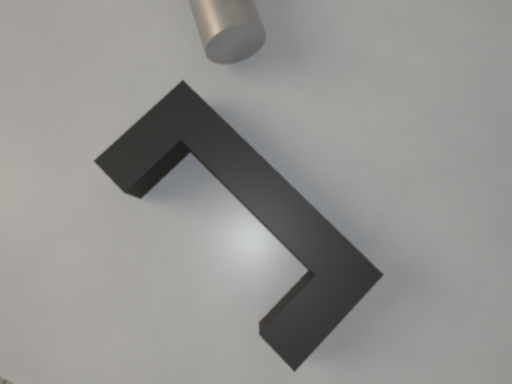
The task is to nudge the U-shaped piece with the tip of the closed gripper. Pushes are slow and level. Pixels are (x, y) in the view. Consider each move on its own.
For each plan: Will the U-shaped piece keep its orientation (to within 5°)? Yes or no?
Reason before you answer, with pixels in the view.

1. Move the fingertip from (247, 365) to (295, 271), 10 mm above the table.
Center of mass: (247, 207)
Looking along the push, its line passes 40 mm right of the center of mass.
Pushing on the right turns it counterclockwise.
Answer: No

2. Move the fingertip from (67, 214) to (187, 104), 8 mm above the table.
Center of mass: (247, 207)
Looking along the push, its line passes 70 mm left of the center of mass.
Pushing on the left turns it clockwise.
Answer: No

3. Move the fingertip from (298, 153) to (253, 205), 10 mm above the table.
Center of mass: (247, 207)
Looking along the push, its line passes 1 mm left of the center of mass.
That leaves almost no lever to turn it.
Answer: Yes
